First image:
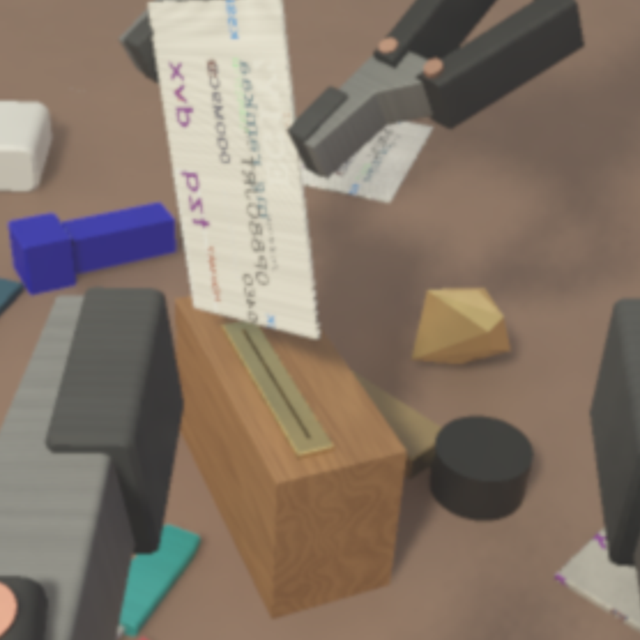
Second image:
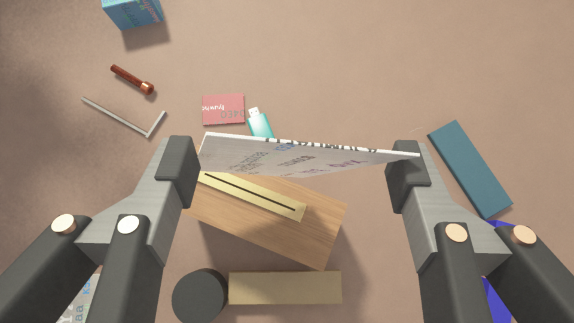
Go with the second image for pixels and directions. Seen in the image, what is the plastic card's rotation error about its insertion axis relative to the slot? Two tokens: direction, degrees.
anticlockwise 20.6
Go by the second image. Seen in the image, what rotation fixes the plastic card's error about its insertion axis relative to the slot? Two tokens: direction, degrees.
clockwise 20.6
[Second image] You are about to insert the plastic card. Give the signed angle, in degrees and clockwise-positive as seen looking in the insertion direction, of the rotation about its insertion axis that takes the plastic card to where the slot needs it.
+20.6°
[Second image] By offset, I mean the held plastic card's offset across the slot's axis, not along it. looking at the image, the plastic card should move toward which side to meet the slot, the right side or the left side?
the left side
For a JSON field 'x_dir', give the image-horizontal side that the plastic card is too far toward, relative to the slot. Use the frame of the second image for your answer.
right
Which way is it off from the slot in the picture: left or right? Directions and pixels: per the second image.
Right
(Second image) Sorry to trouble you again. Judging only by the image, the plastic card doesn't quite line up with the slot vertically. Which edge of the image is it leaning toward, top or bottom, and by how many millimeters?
Top, 6.1 mm
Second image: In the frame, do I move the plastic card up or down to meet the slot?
down
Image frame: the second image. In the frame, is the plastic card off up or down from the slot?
up
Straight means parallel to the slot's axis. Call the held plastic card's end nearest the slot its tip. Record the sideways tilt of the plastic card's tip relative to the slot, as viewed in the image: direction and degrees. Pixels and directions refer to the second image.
Left, 18.4°
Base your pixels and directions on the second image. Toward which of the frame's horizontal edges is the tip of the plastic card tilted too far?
Toward the top edge
